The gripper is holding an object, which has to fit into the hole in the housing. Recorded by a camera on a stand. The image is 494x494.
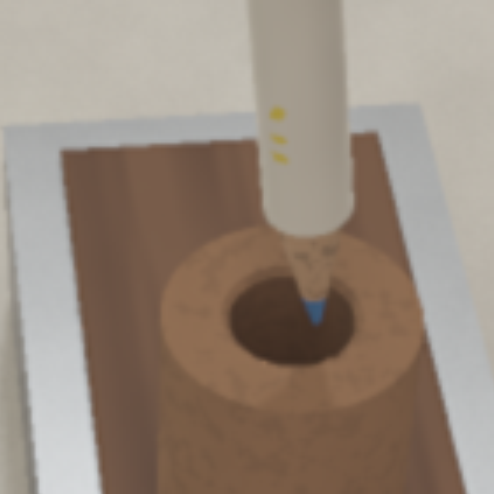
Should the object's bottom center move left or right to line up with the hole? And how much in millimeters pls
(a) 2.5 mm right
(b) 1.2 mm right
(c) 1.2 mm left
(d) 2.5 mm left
d

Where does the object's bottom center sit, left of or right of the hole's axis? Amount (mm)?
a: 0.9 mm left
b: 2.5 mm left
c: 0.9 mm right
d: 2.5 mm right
d
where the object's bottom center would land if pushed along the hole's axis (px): (314, 339)
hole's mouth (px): (292, 315)
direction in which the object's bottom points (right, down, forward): [0.03, 0.69, 0.72]
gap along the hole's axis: 2.9 mm
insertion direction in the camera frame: [-0.07, 0.69, 0.72]
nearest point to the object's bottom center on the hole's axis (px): (294, 296)
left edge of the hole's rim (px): (229, 310)

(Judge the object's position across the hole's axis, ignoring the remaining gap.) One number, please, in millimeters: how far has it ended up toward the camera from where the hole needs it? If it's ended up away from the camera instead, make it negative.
+3.4 mm

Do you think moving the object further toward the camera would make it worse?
Yes
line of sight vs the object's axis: 44°
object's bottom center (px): (316, 320)
